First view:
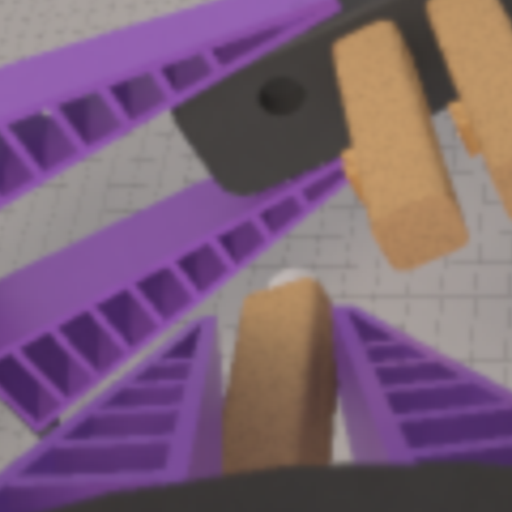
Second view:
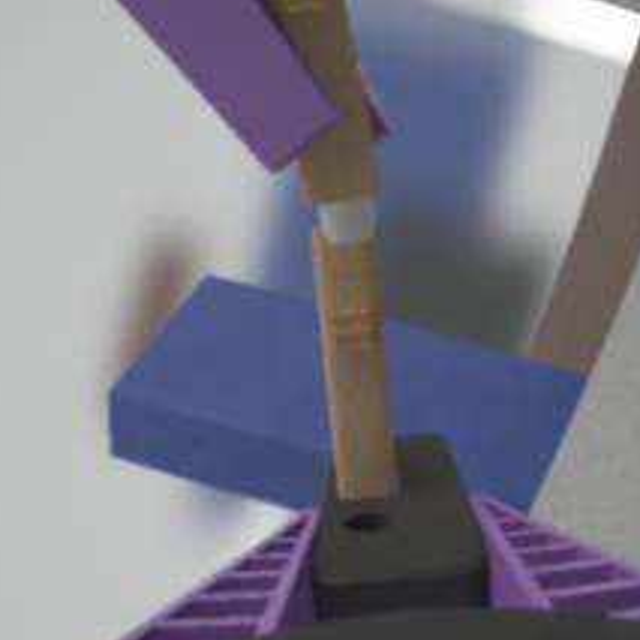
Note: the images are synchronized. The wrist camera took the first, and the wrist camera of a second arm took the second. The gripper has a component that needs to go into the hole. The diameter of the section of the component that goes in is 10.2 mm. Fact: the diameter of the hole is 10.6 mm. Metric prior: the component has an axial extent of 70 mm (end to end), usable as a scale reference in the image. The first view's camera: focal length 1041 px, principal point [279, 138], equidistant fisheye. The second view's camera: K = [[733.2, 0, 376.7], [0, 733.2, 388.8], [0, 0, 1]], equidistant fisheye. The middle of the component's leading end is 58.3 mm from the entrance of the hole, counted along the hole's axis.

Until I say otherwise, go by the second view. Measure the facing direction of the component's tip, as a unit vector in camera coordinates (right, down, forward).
[0.18, 0.92, 0.35]
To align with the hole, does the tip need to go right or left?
left
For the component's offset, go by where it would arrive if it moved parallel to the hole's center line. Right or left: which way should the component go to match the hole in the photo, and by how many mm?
Left, 2.0 mm
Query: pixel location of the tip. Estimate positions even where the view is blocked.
[352, 239]
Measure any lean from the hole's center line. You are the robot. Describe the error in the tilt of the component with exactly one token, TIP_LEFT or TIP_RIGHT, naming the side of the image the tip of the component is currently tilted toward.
TIP_RIGHT
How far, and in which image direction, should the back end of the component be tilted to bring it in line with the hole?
5° to the right
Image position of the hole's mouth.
[368, 522]
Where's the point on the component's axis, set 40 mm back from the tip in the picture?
[312, 33]
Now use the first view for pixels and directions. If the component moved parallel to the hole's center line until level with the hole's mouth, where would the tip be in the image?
[277, 107]
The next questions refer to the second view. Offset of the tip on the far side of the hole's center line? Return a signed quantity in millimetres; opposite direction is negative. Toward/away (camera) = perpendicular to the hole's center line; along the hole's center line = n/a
-2.1
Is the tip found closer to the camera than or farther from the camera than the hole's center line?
closer
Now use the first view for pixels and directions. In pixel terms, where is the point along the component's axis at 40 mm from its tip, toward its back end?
[274, 453]
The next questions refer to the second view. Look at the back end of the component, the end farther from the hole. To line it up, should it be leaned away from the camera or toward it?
Away
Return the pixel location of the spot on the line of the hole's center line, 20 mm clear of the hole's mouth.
[359, 431]
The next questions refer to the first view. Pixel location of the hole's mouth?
[281, 96]
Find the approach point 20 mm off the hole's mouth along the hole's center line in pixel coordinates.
[287, 148]
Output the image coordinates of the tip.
[297, 282]
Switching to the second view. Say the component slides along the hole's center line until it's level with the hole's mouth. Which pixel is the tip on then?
[379, 525]
